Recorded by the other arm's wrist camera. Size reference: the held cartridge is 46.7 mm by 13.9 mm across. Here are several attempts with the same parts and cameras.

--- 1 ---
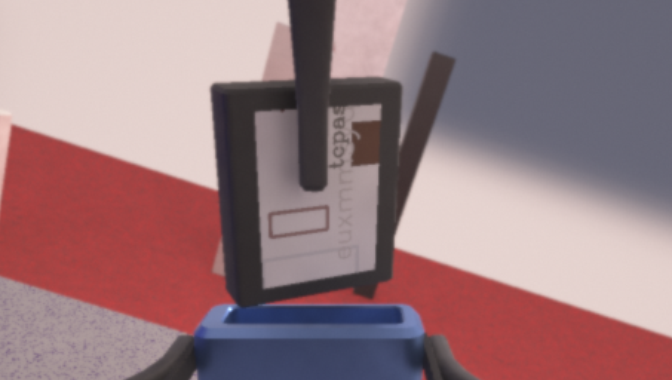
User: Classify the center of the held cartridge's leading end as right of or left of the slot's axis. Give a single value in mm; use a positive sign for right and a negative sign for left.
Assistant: -0.6

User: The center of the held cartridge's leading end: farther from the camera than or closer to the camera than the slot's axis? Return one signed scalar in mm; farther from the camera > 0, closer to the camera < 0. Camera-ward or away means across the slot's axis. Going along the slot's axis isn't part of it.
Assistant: 6.2

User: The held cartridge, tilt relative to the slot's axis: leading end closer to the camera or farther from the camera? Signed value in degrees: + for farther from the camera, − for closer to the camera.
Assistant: 9

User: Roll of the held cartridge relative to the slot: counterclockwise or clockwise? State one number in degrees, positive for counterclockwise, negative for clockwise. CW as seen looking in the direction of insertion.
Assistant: 26
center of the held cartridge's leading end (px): (311, 285)
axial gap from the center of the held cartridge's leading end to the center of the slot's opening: 6.7 mm

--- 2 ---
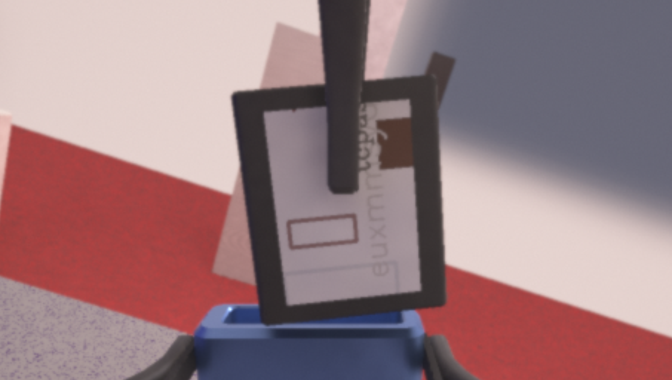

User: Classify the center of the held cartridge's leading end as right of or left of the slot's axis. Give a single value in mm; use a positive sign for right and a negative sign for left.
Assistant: 10.4

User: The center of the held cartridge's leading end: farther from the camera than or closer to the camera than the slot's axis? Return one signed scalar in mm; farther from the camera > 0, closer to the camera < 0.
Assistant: -13.1

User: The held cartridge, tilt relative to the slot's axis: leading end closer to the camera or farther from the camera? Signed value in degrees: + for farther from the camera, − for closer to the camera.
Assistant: -1

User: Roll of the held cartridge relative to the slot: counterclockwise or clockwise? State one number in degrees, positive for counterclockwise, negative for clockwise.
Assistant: 6
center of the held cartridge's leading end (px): (353, 309)
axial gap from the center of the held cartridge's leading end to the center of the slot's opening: 5.3 mm
